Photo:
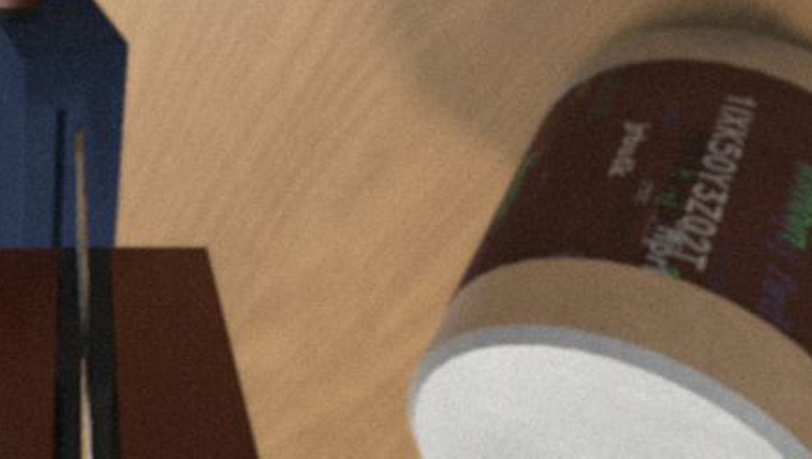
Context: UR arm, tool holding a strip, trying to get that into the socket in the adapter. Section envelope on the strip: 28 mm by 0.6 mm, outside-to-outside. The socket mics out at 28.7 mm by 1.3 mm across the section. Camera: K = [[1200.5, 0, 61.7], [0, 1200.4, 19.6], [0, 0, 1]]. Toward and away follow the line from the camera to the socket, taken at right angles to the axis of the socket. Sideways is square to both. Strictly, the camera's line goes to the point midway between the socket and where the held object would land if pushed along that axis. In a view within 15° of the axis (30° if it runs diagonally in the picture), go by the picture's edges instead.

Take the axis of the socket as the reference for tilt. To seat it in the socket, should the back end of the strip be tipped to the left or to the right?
right
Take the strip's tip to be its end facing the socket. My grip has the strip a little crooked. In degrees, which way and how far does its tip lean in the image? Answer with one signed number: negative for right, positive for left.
-11°
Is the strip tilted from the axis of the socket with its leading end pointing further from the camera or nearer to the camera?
further
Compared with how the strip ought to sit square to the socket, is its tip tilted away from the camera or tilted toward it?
Away from the camera
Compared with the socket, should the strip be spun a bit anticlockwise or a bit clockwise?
clockwise
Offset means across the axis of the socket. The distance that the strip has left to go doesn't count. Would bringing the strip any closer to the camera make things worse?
Yes
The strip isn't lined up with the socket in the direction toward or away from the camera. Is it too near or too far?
Too near
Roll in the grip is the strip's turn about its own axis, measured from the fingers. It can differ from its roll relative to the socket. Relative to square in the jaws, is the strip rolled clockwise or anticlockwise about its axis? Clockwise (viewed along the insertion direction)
anticlockwise
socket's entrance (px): [59, 202]
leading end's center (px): [84, 235]
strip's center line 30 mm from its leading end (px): [85, 366]
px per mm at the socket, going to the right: 7.8
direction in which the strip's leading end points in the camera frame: [0.01, -0.24, 0.97]
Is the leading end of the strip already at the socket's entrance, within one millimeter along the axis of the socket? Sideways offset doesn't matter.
no
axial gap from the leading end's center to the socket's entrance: 12.5 mm
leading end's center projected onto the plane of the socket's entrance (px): [50, 174]
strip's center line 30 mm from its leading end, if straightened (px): [190, 425]
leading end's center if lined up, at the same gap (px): [93, 263]
